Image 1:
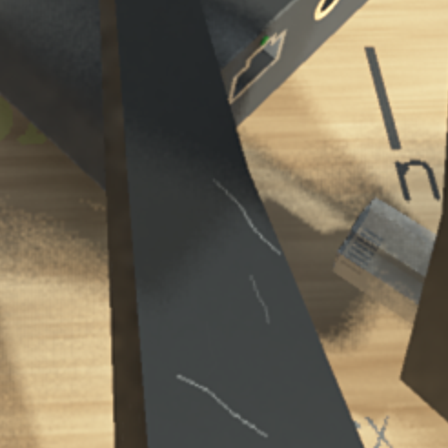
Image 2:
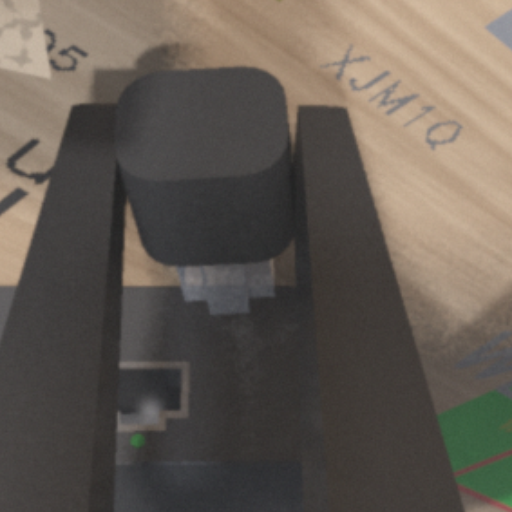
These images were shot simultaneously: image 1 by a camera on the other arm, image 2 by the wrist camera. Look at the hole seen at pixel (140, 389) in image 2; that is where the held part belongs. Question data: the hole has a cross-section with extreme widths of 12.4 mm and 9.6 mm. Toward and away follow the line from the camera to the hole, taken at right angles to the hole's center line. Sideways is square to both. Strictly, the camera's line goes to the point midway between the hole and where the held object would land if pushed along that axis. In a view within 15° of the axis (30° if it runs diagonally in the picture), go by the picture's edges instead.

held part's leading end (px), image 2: (229, 277)
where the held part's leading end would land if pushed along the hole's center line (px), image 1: (208, 113)
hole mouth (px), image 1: (256, 67)
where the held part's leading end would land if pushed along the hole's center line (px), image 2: (226, 387)
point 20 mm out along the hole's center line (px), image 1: (350, 140)
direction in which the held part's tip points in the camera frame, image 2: [0.06, 0.50, 0.86]

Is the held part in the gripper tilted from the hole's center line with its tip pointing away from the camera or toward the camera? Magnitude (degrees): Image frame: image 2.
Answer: away, 3 deg

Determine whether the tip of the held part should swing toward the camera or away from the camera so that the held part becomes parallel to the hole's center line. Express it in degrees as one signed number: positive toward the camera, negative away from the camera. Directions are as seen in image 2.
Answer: 3
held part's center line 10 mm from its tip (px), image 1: (411, 271)
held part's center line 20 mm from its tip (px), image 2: (213, 191)
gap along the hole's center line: 29.9 mm
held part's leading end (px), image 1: (352, 233)

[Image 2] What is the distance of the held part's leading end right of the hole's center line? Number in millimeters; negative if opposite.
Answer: 13.0

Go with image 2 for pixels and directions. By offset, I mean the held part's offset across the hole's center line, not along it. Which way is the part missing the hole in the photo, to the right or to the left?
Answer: It's missing it to the right.
